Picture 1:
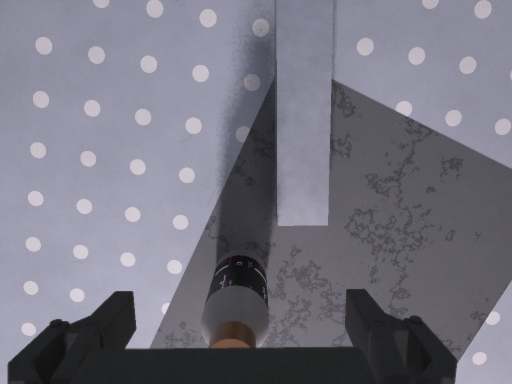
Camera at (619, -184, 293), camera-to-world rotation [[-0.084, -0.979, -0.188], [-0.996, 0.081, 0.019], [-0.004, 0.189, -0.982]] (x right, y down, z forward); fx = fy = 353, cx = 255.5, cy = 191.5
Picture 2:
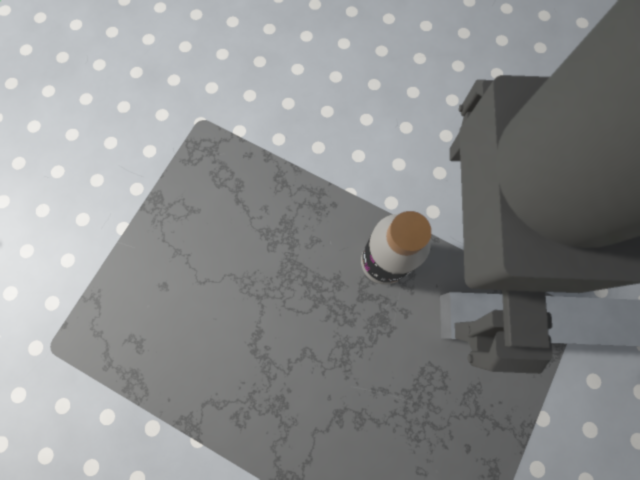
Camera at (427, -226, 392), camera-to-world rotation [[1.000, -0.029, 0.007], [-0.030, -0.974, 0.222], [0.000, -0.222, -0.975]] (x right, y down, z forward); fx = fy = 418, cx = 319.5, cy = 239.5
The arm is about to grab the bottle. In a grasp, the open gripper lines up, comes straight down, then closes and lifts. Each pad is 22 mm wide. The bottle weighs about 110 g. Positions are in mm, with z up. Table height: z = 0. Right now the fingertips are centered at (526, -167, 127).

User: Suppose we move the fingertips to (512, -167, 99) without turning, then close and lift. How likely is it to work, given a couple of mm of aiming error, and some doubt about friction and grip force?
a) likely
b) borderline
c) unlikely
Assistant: c

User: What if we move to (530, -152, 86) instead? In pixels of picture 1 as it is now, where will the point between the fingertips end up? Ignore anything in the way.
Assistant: (217, 272)

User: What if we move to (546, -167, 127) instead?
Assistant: (236, 273)

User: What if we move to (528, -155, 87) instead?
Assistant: (222, 274)

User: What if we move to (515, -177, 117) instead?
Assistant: (260, 318)

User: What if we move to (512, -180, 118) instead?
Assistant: (267, 324)

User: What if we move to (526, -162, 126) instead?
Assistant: (230, 310)

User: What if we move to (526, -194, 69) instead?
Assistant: (283, 262)
